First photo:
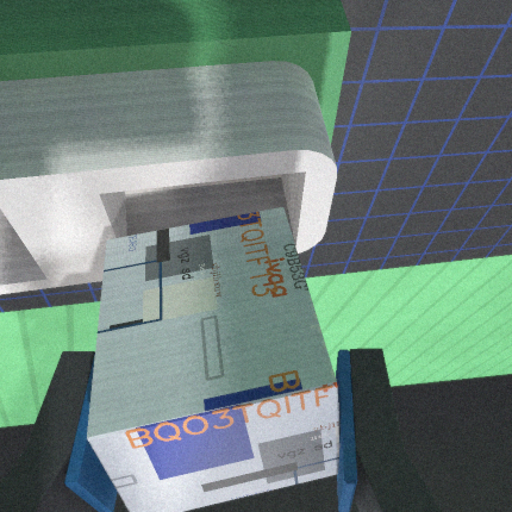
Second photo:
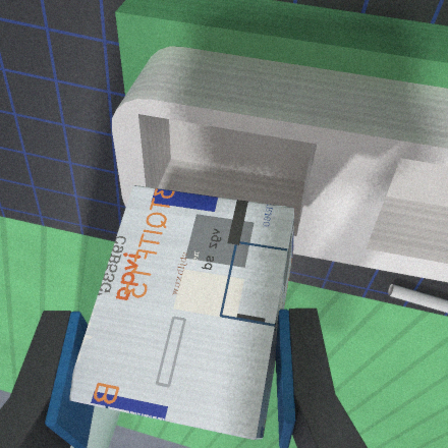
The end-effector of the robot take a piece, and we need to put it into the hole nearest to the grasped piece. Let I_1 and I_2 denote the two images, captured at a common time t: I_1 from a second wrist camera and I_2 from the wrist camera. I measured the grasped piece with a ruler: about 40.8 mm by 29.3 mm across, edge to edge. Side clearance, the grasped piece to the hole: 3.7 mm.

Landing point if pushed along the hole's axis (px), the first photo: [202, 221]
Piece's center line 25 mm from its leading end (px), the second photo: [198, 309]
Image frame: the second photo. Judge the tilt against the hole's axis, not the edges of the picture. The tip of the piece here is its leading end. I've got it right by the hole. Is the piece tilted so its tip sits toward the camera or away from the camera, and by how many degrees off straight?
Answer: Tip toward the camera, 20°
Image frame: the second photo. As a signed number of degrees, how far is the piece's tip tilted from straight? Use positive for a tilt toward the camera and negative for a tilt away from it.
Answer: +20°
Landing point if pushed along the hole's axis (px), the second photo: [229, 185]
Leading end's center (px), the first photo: [208, 268]
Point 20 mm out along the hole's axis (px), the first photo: [218, 292]
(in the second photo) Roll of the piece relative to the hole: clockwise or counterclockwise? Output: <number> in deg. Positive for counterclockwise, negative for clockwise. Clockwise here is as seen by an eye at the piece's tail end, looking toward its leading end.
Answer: +5
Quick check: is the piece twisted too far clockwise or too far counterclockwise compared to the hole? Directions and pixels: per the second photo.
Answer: counterclockwise
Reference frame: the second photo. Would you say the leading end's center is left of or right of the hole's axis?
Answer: Right
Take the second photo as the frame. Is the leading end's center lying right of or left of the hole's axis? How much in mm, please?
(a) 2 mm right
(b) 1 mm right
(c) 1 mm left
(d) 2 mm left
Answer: a
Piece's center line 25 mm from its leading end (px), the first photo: [216, 346]
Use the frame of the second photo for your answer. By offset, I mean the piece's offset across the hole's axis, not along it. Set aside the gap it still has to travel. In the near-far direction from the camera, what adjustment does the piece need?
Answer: Move it nearer the camera.
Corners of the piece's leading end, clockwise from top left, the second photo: [133, 184], [294, 207], [293, 249], [161, 228]
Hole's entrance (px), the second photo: [223, 179]
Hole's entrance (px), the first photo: [210, 223]
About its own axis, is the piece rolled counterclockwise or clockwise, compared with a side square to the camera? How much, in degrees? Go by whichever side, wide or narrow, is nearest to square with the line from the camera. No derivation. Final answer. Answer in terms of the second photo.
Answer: 12° counterclockwise
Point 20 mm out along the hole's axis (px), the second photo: [207, 230]
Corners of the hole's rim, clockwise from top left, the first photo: [99, 193], [305, 171], [295, 247], [128, 268]
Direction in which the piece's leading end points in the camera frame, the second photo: [0.19, -0.89, 0.41]
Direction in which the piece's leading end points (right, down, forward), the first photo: [-0.20, -0.60, 0.77]
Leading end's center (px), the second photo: [219, 219]
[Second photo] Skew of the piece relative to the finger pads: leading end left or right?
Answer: Right
